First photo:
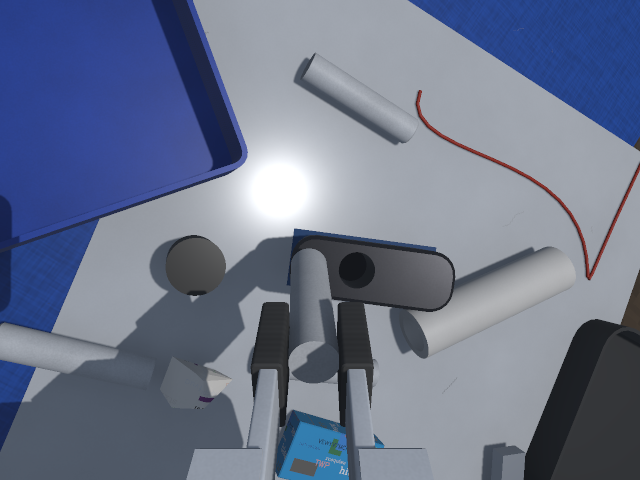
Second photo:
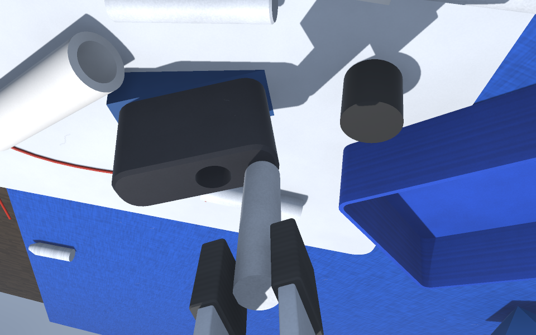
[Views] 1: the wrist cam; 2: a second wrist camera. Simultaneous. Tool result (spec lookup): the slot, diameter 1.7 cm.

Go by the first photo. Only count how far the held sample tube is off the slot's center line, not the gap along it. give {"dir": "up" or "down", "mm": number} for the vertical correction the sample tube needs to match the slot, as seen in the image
{"dir": "down", "mm": 3.4}

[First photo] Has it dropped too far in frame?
No

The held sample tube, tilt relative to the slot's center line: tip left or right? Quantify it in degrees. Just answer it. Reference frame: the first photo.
left, 1 degree

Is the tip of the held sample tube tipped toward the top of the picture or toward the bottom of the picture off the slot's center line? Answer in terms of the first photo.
up

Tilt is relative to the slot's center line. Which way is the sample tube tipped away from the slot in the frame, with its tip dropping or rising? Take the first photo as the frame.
rising
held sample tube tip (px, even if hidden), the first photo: [308, 263]
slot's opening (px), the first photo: [356, 270]
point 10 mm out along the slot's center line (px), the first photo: [359, 272]
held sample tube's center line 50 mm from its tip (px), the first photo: [312, 325]
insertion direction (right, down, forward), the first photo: [-0.02, -0.02, 1.00]
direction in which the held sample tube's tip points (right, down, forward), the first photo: [-0.04, -0.39, 0.92]
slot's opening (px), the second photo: [213, 177]
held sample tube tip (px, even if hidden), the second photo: [262, 175]
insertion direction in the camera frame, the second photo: [-0.12, -0.78, 0.61]
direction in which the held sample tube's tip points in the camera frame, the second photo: [0.02, -0.52, 0.85]
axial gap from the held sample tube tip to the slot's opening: 4.1 mm
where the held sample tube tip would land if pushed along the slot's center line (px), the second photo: [261, 167]
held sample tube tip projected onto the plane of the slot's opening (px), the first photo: [308, 263]

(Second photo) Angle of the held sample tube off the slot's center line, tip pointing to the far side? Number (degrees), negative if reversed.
+20

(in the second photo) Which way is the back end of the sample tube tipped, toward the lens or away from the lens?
Toward the lens
